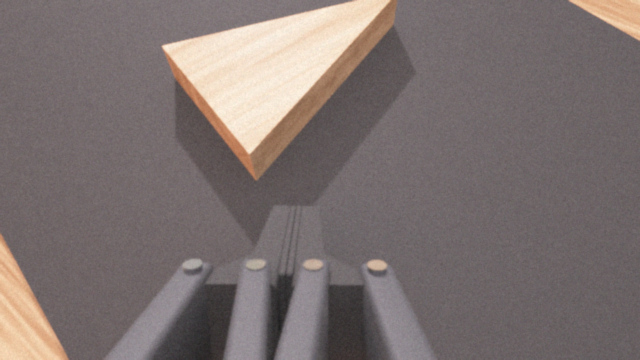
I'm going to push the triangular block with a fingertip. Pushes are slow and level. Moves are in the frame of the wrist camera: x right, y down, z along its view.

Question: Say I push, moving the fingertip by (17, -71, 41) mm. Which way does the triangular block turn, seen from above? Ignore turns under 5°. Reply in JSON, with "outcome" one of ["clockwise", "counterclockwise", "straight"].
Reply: {"outcome": "counterclockwise"}

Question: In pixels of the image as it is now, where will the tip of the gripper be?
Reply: (341, 59)

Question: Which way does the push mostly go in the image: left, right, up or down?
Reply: up

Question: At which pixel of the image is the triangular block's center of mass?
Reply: (277, 73)
